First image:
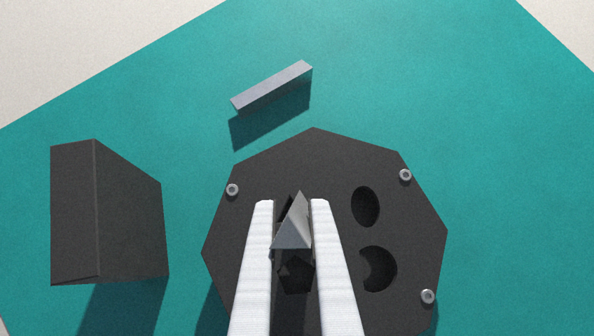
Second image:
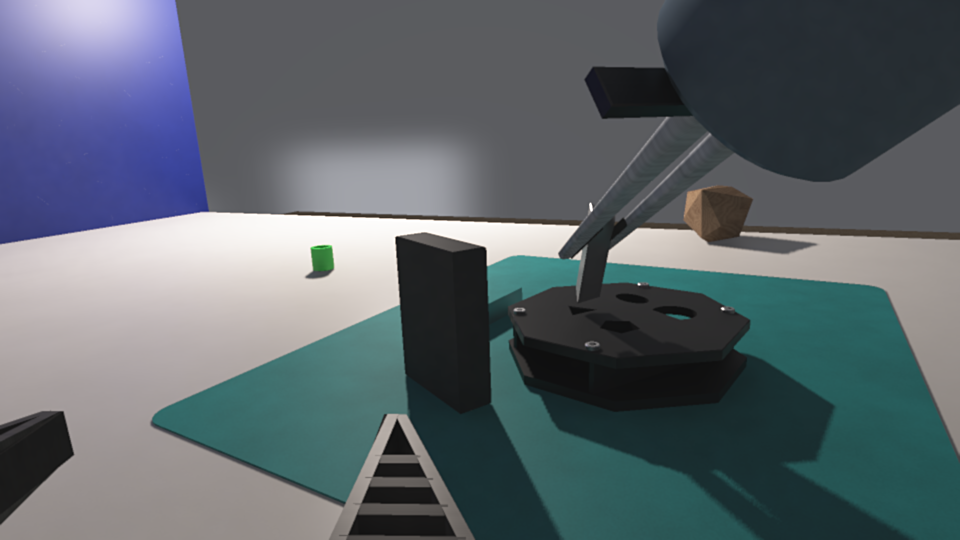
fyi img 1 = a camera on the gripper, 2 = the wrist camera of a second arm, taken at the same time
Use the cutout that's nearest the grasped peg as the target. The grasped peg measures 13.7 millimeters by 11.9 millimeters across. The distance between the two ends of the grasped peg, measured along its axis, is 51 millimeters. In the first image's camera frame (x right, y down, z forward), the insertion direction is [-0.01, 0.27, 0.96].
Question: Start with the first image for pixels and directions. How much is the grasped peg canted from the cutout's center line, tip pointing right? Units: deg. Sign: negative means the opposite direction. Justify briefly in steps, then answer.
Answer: Tip at (300, 206)
50 mm back along its center line: (289, 236)
If it were straight, that would be at (304, 178)
The difference has a component of 14.8 px left
At about 3.05 px/mm, that's 14.8 / 3.05 = 4.9 mm
Its upper end leans asin(4.9 / 50) = 6° that way, so its tip points right
So: 6
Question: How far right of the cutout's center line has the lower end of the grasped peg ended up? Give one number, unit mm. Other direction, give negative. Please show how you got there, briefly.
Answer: Tip at (300, 206), cutout at (291, 212)
Gap along the axis ≈ 6.2 mm
Pushed straight in, it lands at (300, 208)
Its miss has a component of 9.1 px right
Scale that way ≈ 2.06 px/mm
Offset = 9.1 / 2.06 = 4.4 mm
So: 4.4
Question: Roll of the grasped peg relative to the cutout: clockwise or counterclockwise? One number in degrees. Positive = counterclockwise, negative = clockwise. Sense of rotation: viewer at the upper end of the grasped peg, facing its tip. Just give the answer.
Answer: -4
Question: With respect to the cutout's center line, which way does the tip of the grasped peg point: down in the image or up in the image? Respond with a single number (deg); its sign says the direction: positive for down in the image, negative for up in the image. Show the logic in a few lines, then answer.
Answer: Tip at (300, 206)
50 mm back along its center line: (289, 236)
If it were straight, that would be at (304, 178)
The difference has a component of 55.8 px down in the image
At about 3.01 px/mm, that's 55.8 / 3.01 = 18.5 mm
Its upper end leans asin(18.5 / 50) = 22° that way, so its tip points up in the image
So: -22
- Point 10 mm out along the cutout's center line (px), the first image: (291, 209)
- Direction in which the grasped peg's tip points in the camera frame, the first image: [0.09, -0.10, 0.99]
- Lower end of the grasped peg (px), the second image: (584, 296)
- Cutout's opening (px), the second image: (579, 310)
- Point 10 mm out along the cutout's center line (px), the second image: (579, 291)
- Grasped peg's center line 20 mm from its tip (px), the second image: (589, 265)
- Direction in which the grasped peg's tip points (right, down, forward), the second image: [-0.03, 0.80, 0.60]
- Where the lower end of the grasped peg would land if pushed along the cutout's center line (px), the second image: (584, 307)
